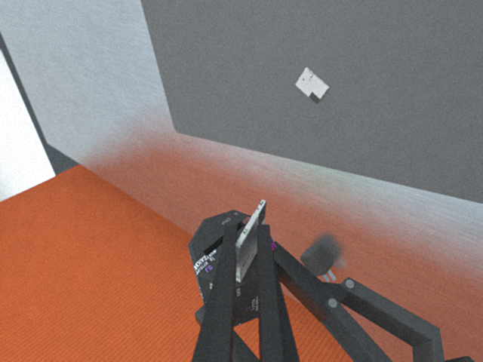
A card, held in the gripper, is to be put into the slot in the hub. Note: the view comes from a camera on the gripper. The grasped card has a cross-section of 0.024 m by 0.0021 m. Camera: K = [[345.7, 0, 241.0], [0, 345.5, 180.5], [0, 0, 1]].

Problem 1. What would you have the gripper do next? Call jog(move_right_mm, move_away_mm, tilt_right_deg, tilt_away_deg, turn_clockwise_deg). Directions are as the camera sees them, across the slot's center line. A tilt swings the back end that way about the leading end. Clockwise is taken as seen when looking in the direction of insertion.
jog(-11.7, 12.9, 0, 0, 19)
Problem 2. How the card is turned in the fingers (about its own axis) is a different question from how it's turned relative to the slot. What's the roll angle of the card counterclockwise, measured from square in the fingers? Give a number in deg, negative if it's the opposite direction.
-26
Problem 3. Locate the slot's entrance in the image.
x=224, y=237
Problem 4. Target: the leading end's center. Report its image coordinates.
x=250, y=259
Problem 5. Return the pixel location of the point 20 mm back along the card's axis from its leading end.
x=250, y=237
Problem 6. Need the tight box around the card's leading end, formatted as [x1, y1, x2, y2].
[236, 238, 263, 282]
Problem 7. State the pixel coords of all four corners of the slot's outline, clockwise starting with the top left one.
x=202, y=251, x=241, y=220, x=245, y=224, x=207, y=256
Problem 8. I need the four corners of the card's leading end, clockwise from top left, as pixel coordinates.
x=259, y=238, x=263, y=240, x=240, y=282, x=236, y=280
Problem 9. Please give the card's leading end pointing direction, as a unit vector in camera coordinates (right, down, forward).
[0.01, 0.63, 0.78]
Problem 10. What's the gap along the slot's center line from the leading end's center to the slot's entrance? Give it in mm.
1.6 mm
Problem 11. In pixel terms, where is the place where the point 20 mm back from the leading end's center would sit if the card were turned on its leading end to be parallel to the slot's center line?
x=250, y=237
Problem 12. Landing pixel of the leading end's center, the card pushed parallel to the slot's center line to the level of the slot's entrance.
x=250, y=261
